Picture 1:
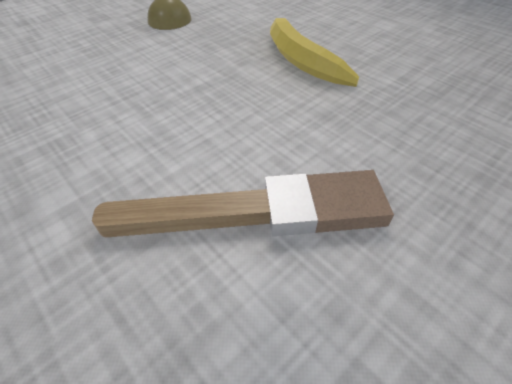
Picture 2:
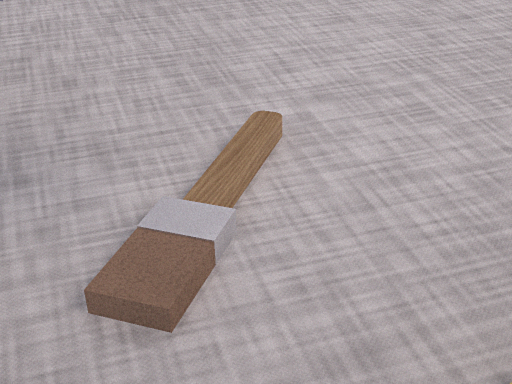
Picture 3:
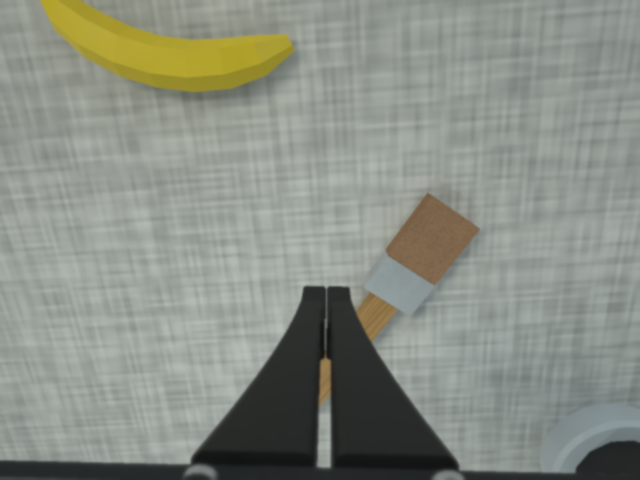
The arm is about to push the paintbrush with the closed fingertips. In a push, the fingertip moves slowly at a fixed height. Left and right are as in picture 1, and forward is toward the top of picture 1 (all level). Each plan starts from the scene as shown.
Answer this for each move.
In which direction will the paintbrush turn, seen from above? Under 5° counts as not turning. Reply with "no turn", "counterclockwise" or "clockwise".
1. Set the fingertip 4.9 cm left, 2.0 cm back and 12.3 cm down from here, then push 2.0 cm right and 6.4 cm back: counterclockwise
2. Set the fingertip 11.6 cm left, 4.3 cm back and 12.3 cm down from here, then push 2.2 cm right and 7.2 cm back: counterclockwise
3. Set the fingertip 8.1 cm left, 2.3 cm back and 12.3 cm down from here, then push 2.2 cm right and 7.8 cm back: counterclockwise
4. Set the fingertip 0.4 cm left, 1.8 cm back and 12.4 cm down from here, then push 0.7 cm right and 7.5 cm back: clockwise
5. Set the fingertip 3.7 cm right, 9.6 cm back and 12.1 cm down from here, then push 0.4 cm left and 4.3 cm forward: counterclockwise
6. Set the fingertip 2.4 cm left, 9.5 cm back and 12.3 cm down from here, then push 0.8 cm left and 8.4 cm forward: clockwise
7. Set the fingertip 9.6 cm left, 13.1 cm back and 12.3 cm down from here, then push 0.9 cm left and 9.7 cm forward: clockwise
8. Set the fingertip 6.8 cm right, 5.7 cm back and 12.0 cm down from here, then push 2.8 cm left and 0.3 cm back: no turn
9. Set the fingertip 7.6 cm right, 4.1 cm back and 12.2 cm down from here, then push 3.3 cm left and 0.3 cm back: no turn
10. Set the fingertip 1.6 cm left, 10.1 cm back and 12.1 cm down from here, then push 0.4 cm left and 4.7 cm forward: counterclockwise
